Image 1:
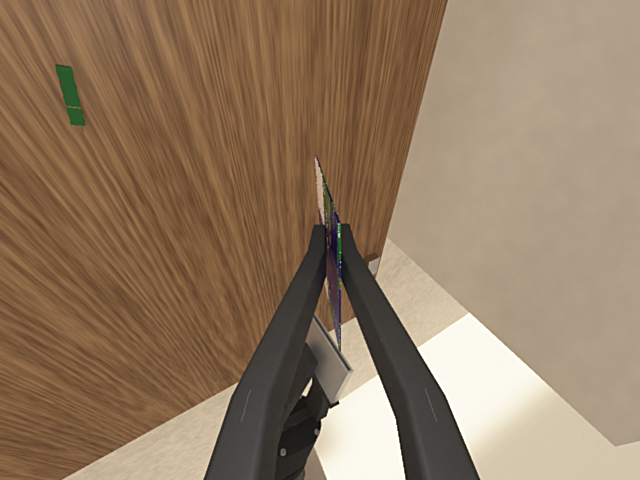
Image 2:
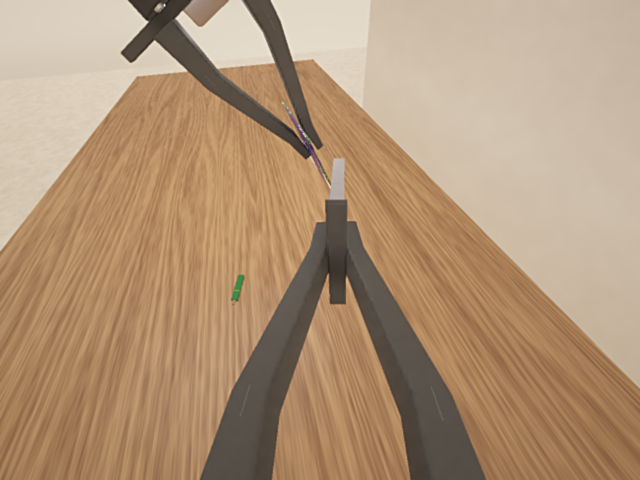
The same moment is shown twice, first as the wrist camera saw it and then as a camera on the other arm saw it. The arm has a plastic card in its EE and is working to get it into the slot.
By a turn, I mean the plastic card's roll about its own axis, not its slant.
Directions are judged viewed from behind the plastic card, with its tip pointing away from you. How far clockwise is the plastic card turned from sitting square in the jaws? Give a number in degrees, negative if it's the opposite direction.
-10

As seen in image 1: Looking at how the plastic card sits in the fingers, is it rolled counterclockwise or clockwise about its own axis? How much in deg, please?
counterclockwise, 10 deg

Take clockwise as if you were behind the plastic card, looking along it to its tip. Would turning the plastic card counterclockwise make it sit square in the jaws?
no
